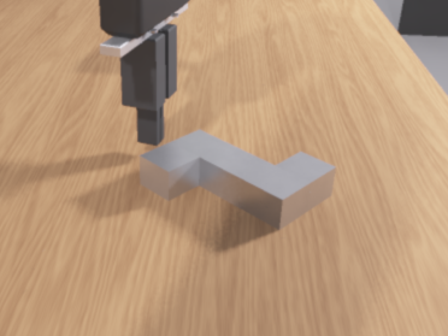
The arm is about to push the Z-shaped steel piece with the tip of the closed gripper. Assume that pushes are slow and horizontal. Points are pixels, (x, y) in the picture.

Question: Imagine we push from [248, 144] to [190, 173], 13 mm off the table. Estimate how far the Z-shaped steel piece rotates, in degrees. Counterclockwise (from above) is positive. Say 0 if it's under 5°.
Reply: 41
